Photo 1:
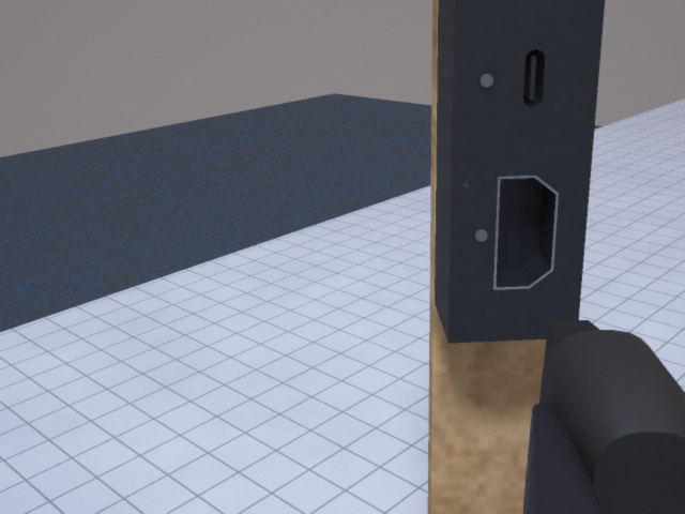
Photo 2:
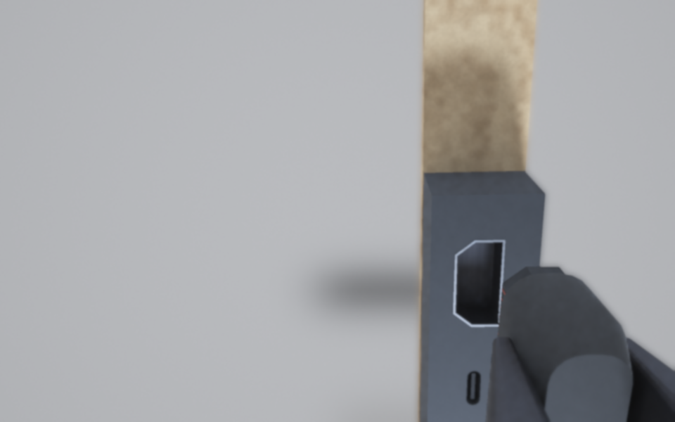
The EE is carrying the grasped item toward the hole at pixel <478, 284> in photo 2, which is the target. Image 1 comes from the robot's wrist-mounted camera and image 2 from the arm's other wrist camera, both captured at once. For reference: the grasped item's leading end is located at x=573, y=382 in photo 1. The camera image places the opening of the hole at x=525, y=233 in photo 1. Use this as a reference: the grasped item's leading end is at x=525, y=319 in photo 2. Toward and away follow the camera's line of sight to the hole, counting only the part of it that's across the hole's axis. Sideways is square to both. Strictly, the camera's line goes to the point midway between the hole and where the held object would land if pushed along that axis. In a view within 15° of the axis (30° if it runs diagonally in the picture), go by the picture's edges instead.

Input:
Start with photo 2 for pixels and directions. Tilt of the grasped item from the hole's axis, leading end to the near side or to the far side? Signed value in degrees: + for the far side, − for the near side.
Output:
-1.1

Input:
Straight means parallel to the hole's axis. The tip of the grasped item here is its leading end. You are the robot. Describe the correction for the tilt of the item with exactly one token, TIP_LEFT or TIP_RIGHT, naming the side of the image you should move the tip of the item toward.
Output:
TIP_RIGHT

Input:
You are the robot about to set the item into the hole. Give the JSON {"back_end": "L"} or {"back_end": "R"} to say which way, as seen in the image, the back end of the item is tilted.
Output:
{"back_end": "R"}

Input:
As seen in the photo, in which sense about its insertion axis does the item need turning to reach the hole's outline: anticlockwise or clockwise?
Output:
anticlockwise

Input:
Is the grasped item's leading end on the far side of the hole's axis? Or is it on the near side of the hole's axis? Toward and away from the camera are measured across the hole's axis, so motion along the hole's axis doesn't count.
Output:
Near side
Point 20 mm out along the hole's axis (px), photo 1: x=560, y=278
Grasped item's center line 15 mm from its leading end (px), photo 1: x=608, y=448
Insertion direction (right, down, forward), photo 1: [-0.03, -0.35, 0.94]
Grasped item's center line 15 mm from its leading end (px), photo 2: x=556, y=371
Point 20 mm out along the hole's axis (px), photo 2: x=497, y=331
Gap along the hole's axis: 33 mm
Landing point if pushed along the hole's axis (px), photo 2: x=486, y=242
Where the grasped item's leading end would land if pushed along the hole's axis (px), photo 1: x=515, y=286
